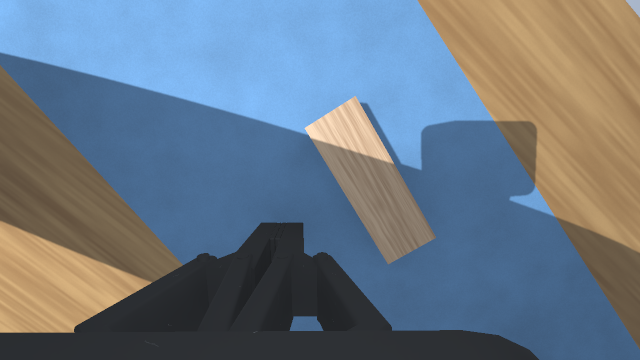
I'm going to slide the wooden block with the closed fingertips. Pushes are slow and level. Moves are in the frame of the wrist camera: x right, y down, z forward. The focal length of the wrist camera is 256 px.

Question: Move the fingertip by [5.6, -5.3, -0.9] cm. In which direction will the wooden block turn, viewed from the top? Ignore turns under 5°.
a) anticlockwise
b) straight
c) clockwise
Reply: c
